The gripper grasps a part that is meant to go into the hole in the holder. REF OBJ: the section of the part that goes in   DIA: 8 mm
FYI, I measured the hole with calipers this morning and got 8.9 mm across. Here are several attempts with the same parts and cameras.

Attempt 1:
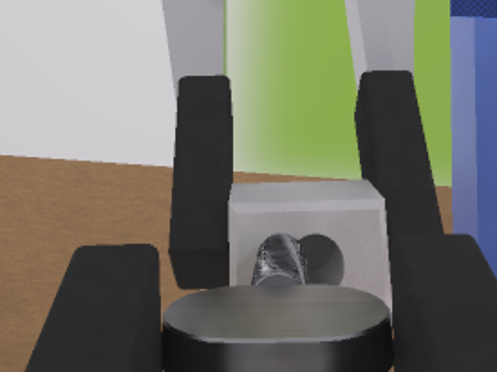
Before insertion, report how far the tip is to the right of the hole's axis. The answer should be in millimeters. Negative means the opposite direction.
-5.4
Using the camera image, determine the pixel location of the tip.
(281,260)
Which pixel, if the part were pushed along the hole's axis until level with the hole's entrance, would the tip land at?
(281,259)

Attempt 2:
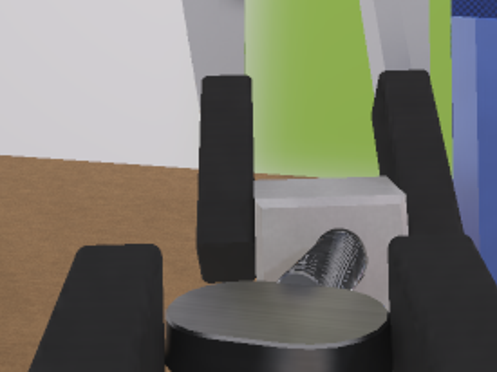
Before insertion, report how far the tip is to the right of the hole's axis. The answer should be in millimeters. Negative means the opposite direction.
-0.4
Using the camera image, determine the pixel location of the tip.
(341,258)
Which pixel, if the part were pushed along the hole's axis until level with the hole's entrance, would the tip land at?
(337,247)

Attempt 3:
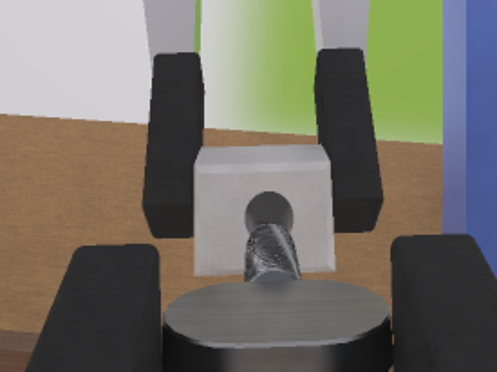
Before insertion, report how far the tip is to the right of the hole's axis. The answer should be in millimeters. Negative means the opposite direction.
-0.2
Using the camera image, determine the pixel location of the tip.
(270,249)
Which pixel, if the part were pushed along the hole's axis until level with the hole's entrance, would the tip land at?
(267,219)

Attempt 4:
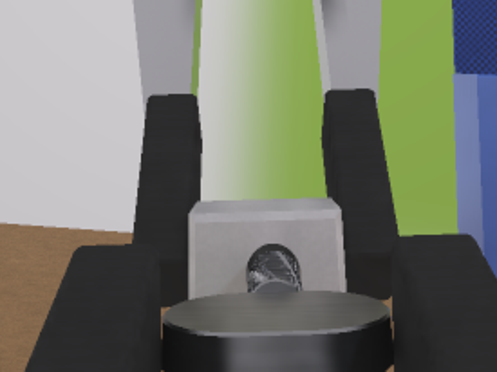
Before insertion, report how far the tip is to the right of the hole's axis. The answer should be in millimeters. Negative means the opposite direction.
0.1
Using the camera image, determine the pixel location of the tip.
(274,278)
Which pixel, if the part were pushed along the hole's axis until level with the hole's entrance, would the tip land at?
(273,273)

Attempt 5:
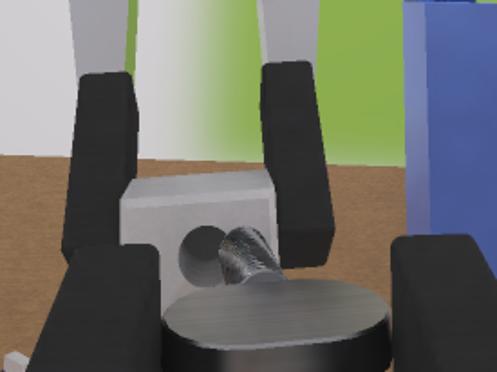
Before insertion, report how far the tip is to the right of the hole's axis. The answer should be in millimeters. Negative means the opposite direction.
5.7
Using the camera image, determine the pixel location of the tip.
(242,252)
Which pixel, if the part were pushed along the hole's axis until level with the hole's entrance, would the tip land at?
(242,248)

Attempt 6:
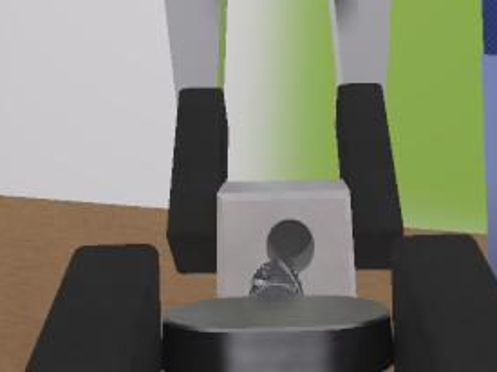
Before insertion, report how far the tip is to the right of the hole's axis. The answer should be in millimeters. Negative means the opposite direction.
-2.4
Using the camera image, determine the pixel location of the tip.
(276,288)
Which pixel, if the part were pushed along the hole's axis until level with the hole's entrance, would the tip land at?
(277,258)

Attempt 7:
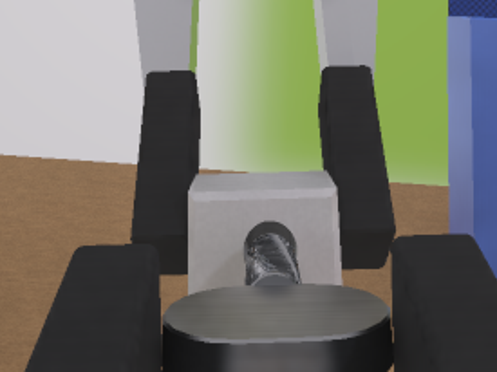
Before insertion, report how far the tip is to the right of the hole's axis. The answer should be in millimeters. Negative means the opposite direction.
0.0
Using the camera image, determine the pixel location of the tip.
(271,260)
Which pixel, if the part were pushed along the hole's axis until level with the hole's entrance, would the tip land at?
(270,251)

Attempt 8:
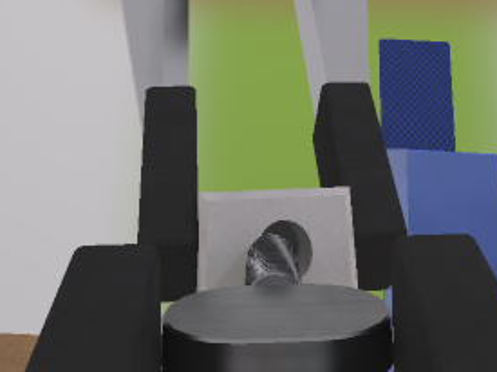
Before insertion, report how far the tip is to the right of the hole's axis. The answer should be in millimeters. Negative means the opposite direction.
-2.5
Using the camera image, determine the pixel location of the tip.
(271,260)
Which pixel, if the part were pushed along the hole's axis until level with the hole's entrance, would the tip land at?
(269,260)
